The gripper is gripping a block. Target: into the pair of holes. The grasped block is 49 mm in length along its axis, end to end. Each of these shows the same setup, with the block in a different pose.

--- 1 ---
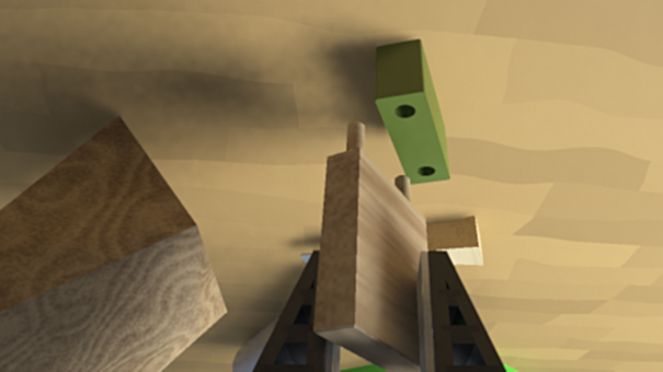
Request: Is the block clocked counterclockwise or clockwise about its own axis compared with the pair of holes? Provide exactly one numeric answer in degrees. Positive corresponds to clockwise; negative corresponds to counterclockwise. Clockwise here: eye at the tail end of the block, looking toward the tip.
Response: -12
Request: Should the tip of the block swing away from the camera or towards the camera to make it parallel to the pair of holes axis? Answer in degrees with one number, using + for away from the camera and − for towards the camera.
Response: 0
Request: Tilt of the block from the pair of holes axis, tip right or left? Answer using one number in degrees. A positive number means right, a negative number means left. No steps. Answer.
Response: 0
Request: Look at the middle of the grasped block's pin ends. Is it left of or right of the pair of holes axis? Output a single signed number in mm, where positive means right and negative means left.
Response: -9.3
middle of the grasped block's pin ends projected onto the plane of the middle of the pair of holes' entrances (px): (380, 152)
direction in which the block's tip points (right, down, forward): [0.00, -0.74, 0.67]
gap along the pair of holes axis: 0.2 mm

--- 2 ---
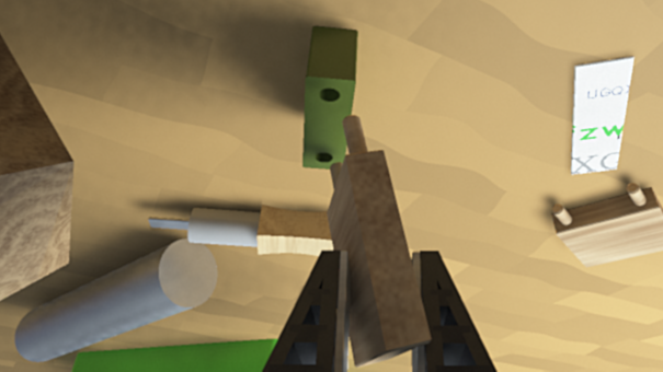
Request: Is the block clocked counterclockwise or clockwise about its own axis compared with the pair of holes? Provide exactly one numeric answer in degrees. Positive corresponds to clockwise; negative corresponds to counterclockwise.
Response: +2
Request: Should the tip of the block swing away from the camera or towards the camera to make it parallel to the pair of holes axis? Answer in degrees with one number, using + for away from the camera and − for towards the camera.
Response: +11
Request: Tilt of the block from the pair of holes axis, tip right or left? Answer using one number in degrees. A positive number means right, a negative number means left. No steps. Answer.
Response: -14
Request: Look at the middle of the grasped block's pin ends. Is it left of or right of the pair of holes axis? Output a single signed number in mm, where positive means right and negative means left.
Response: +4.5
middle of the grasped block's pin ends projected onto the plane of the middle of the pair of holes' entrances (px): (344, 126)
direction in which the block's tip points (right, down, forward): [-0.22, -0.85, 0.48]
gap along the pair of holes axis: 5.4 mm

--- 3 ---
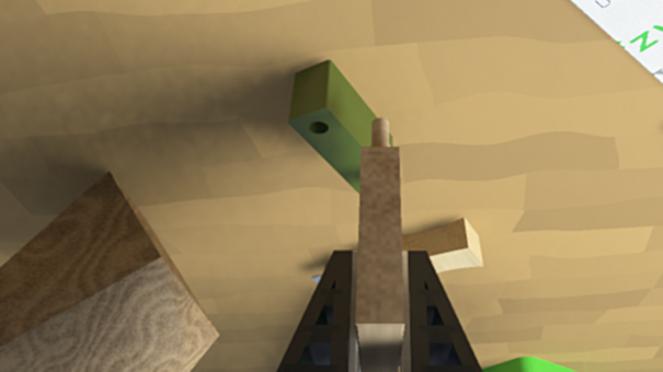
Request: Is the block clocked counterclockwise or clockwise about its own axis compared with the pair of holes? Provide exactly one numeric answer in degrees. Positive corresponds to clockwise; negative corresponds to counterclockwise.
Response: +28
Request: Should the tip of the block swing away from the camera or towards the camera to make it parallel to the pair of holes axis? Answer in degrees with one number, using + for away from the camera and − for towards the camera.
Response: +3
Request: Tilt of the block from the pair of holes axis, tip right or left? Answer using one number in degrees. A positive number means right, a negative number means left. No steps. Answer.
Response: +1
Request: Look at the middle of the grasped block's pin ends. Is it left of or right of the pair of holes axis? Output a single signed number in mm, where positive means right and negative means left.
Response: +9.3
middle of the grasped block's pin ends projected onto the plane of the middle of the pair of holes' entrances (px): (380, 142)
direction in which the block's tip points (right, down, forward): [0.01, -0.74, 0.67]
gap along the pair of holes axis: 3.5 mm

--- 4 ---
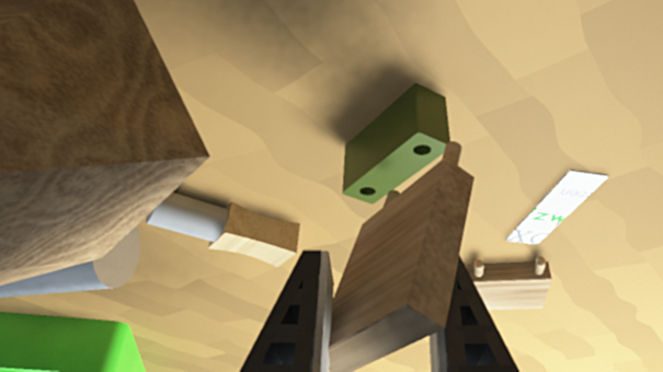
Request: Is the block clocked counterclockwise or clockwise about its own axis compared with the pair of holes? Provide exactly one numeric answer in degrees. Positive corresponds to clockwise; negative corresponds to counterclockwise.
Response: -3
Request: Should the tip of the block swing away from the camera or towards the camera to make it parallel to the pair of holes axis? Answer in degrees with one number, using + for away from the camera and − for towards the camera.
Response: -12
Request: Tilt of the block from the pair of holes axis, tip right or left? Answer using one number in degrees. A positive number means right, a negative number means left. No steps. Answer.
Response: +15
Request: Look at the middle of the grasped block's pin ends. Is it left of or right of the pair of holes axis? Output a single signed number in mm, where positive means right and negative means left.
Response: +8.3
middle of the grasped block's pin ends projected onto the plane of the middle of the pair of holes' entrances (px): (421, 151)
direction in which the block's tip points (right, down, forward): [0.28, -0.58, 0.77]
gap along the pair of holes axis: 6.4 mm

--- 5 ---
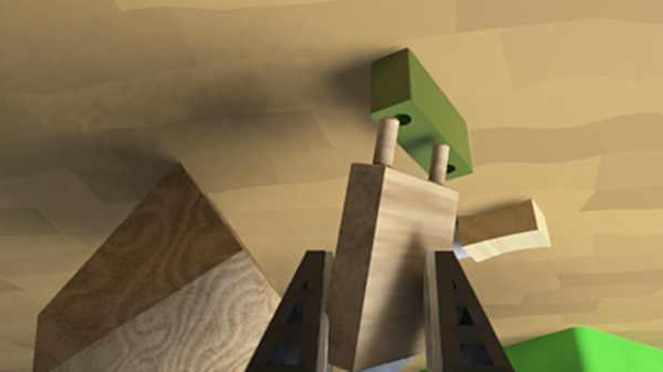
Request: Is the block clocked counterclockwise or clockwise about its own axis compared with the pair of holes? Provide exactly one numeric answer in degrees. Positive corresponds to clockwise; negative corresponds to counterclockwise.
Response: +1
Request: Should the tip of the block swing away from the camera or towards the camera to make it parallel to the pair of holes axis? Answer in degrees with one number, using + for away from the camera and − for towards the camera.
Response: +25
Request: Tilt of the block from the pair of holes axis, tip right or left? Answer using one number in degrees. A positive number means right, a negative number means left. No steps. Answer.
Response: +12
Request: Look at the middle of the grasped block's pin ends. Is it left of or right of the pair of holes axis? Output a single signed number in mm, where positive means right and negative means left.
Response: -1.7
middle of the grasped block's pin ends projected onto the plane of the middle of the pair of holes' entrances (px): (416, 111)
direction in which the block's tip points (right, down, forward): [0.16, -0.95, 0.25]
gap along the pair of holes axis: 6.2 mm

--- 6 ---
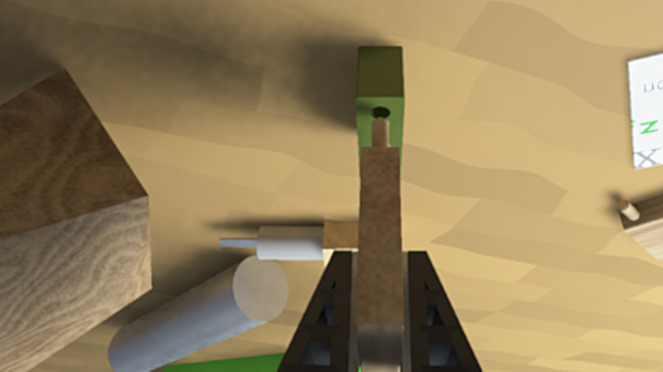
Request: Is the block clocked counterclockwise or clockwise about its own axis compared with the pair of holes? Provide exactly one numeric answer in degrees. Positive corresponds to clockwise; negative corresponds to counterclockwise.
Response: 0
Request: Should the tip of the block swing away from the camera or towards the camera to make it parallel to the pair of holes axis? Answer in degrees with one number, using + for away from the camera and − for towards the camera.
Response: 0
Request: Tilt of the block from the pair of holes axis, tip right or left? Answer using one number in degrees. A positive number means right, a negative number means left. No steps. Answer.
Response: 0
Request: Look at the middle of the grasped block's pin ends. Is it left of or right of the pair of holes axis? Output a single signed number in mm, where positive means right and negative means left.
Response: 0.0
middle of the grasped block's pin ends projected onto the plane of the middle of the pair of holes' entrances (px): (380, 144)
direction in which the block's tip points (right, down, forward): [0.01, -0.74, 0.67]
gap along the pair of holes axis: 2.7 mm

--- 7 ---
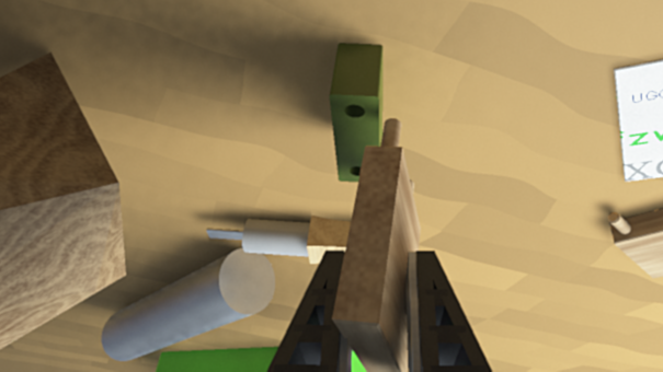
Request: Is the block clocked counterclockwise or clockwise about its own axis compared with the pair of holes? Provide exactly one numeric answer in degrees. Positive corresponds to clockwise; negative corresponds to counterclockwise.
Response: -9
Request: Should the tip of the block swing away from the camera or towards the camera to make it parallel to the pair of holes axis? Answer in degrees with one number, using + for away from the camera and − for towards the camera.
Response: 0
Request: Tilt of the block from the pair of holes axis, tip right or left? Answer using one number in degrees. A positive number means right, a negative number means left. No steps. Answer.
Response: +4
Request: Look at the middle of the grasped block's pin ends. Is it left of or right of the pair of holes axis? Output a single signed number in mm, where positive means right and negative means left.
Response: +11.7
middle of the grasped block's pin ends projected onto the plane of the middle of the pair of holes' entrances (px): (400, 148)
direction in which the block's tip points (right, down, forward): [0.14, -0.74, 0.66]
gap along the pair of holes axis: 1.6 mm
